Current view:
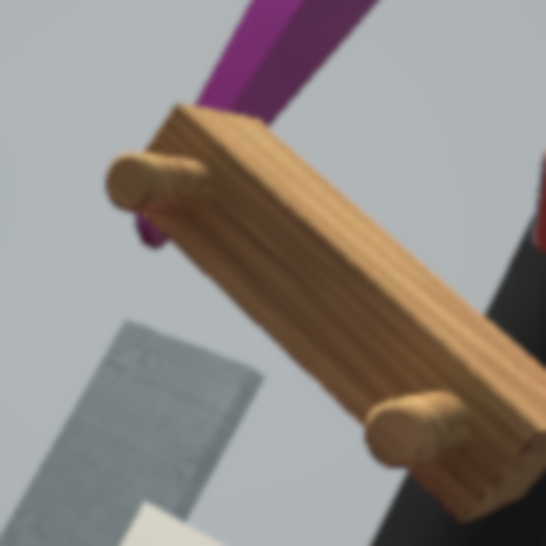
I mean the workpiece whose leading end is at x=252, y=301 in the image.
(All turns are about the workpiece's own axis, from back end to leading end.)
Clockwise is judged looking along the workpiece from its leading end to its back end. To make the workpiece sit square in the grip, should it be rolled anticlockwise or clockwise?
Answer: anticlockwise
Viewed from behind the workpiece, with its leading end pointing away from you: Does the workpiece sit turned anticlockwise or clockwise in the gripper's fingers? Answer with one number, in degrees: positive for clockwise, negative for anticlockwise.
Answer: -20
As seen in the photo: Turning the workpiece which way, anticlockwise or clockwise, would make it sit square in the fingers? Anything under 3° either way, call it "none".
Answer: anticlockwise
